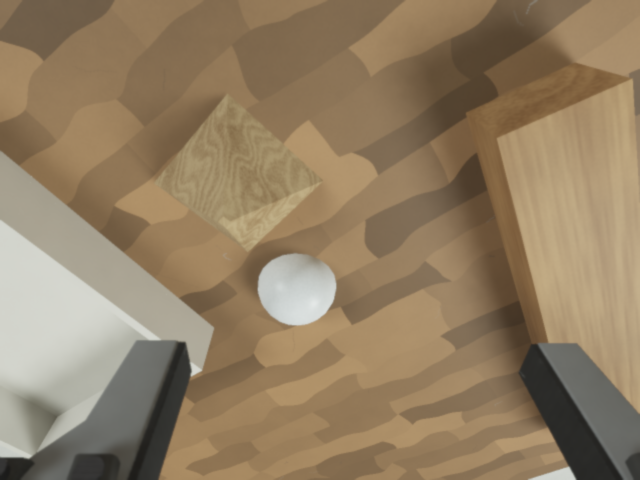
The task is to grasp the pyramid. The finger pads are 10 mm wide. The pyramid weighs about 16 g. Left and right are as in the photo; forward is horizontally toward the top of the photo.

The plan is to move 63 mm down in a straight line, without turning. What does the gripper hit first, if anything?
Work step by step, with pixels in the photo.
Path of the gripper's tip: (358, 356) to (341, 222)
Height above the table: 83 mm to 20 mm
After 51 mm, a finger hits the pyramid at (225, 226).
Answer: The pyramid
